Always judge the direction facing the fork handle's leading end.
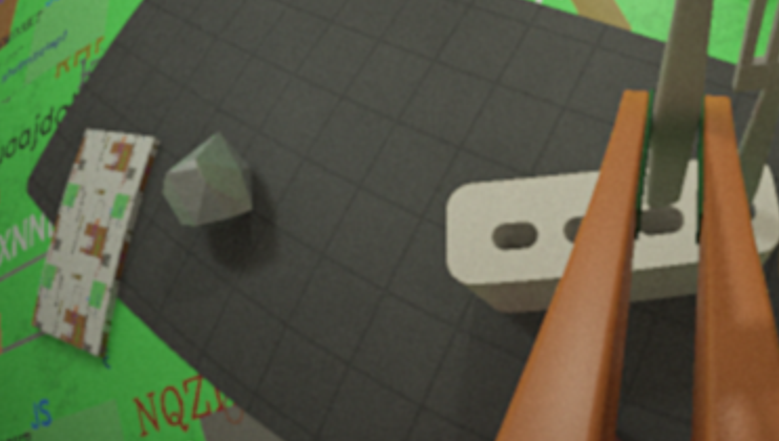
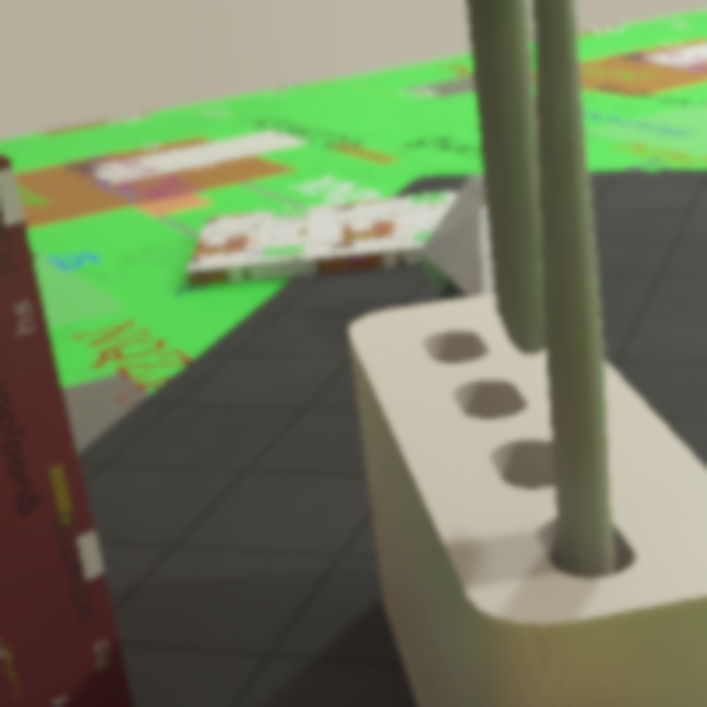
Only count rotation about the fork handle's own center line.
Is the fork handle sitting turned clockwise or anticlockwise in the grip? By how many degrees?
19 deg clockwise
